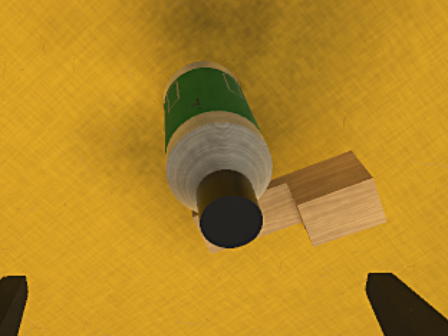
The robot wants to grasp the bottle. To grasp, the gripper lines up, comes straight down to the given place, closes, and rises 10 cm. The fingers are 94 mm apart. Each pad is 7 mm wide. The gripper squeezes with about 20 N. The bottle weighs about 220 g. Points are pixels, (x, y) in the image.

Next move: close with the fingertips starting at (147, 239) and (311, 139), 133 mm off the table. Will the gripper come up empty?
No.
